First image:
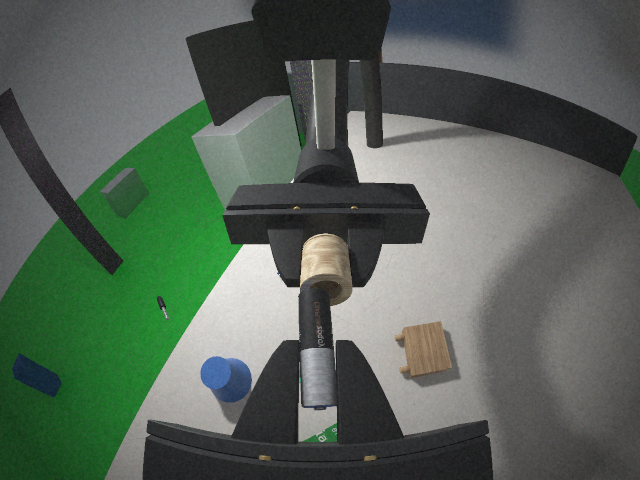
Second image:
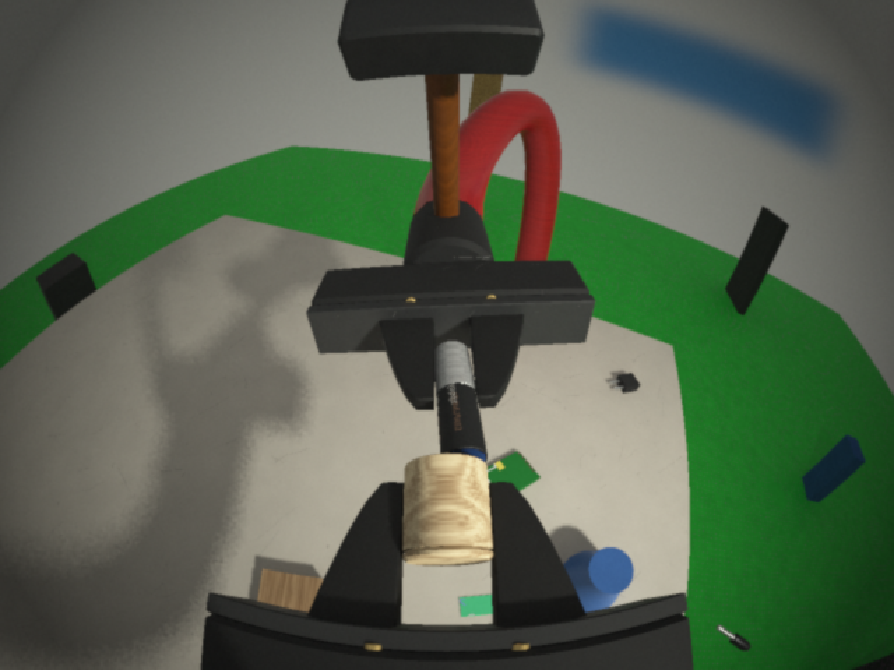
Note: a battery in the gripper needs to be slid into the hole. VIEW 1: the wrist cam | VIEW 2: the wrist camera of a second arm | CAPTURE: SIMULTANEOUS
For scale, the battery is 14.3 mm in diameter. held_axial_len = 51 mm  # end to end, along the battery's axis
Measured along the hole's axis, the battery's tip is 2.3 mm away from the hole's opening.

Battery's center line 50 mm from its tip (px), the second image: (451, 354)
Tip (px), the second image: (464, 461)
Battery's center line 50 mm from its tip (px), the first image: (320, 406)
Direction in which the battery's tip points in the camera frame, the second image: [0.07, 0.61, -0.79]
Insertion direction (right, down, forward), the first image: [0.00, -0.65, 0.76]
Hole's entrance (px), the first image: (326, 291)
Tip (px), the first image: (313, 295)
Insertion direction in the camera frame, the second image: [0.03, 0.74, -0.67]
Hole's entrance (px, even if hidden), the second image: (445, 468)
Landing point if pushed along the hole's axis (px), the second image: (464, 467)

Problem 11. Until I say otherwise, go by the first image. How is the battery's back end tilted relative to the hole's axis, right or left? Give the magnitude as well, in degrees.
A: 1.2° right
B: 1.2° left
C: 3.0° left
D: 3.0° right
D

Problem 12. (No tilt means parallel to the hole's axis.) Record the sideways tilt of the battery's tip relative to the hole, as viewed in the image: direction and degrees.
Left, 3.0°

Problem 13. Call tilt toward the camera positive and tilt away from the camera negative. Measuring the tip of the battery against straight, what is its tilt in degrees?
+9.9°

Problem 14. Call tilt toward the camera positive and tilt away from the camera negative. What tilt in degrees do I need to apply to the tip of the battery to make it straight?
-9.9°
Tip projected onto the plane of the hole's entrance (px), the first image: (313, 291)

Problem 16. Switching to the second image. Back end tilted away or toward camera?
away

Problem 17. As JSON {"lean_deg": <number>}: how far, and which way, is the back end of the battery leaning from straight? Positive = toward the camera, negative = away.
{"lean_deg": -9.9}
